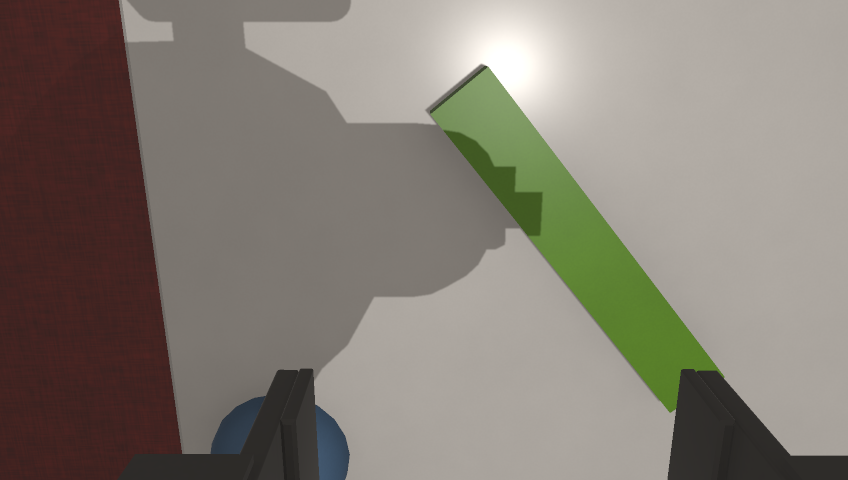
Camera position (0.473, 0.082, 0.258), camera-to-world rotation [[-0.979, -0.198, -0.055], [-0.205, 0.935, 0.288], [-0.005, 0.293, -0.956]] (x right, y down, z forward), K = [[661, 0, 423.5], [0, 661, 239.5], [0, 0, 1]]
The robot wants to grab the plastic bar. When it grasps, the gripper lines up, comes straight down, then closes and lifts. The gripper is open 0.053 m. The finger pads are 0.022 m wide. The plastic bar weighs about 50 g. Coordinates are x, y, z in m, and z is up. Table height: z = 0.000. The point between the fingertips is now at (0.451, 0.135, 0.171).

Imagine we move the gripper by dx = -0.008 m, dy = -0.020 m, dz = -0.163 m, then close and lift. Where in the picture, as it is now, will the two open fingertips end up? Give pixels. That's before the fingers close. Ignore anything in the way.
(416, 144) and (557, 144)

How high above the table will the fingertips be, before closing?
0.009 m

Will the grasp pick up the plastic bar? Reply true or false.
false

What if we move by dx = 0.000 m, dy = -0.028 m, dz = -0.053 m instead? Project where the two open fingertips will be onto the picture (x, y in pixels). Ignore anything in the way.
(377, 183) and (625, 183)

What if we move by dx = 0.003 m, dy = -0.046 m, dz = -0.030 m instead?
(368, 103) and (675, 103)

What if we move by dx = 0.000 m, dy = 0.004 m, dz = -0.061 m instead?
(355, 303) and (576, 304)

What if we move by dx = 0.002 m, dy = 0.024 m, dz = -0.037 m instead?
(320, 429) and (567, 429)
